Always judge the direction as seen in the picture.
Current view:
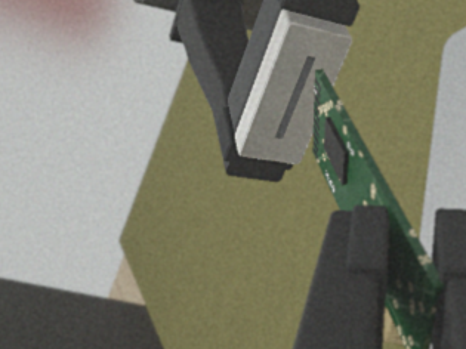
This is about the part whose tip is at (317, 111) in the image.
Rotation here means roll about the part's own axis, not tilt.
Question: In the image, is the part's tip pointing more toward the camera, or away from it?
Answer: Away

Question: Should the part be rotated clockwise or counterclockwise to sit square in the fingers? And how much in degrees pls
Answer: Counterclockwise, 3°

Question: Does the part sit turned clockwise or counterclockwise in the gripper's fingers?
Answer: Clockwise
